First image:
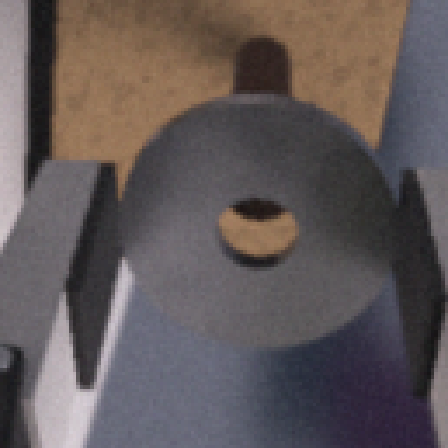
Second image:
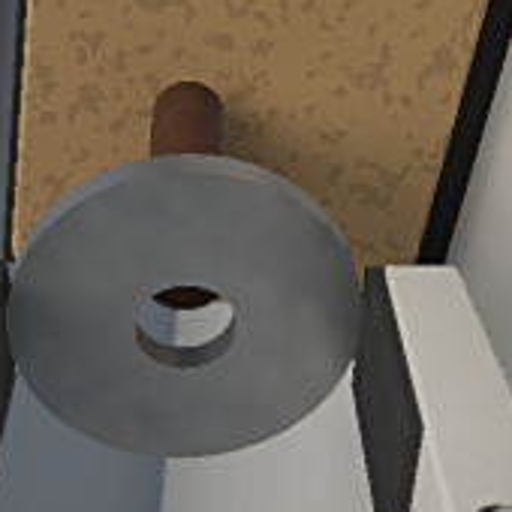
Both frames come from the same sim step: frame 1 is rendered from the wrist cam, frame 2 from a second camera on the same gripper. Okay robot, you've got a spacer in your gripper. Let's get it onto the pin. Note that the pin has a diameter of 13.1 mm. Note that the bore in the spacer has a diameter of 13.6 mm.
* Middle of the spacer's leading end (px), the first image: (258, 220)
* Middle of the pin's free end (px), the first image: (259, 191)
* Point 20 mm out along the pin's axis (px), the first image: (258, 256)
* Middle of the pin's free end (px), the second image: (184, 271)
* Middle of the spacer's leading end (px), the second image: (183, 307)
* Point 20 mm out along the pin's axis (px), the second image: (182, 351)
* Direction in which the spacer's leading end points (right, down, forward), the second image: [-0.03, -0.60, 0.80]
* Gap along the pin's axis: 0.0095 m
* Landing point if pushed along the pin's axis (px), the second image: (184, 271)
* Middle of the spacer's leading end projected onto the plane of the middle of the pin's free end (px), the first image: (259, 191)
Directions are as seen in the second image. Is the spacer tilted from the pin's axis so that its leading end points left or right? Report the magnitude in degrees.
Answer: 3 degrees left
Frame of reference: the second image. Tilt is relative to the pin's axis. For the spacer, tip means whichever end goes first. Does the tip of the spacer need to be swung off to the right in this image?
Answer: Yes.
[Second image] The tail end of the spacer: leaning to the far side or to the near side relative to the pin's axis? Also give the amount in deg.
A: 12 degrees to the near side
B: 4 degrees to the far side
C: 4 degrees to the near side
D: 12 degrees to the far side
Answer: B
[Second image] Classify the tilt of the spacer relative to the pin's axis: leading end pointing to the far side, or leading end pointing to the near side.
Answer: Near side
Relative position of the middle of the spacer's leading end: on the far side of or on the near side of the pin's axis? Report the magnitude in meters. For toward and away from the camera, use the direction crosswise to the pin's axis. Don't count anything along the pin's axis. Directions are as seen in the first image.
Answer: 0.0000 m
